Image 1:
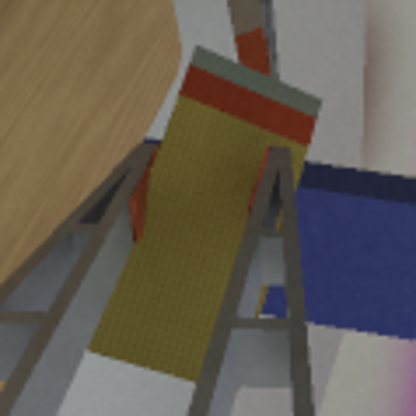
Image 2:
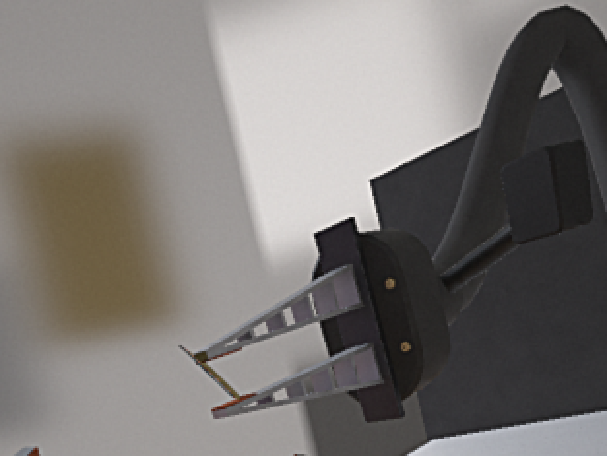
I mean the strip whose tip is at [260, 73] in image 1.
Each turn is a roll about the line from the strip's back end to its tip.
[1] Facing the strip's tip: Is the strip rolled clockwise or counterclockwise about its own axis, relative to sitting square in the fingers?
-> Counterclockwise

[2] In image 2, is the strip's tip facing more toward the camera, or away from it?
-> Toward
